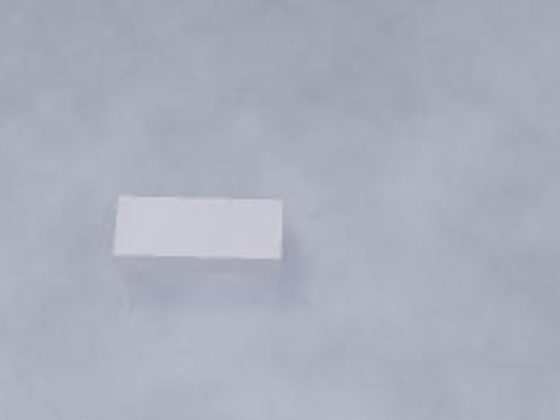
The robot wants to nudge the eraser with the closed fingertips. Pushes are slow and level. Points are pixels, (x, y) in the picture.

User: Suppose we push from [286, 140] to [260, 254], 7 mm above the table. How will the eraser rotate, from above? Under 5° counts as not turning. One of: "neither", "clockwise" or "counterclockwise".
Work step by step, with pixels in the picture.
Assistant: In the picture, it goes mostly down.
The center of mass is at [199, 235].
The push's line passes right of the center of mass.
Pushing down, right of the center of mass, turns it clockwise.
Answer: clockwise
